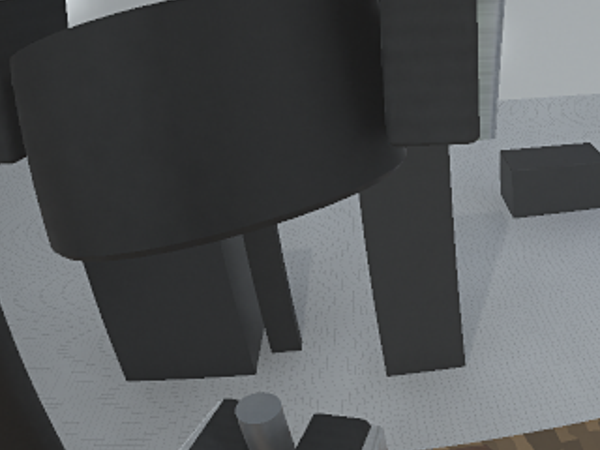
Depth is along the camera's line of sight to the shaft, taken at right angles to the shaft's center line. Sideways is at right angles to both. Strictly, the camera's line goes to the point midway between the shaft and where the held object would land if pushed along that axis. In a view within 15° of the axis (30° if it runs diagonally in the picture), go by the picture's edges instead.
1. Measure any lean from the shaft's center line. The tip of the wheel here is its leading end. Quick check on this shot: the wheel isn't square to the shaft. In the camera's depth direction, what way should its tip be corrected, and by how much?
Away from the camera, 11°
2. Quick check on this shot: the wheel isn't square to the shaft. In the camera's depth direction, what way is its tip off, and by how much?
Toward the camera, 11°
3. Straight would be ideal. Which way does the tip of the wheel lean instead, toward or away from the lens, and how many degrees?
Toward the lens, 11°
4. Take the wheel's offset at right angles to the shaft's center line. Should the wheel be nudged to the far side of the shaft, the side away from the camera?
No
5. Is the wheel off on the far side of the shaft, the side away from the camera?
Yes
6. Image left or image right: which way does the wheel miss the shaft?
Image right
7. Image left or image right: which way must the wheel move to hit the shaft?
Image left
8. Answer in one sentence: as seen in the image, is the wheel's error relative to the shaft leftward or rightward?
Its error is rightward.
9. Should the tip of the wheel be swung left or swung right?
It should be swung left.
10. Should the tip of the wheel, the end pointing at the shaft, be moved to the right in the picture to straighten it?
No
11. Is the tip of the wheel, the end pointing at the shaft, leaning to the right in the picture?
Yes
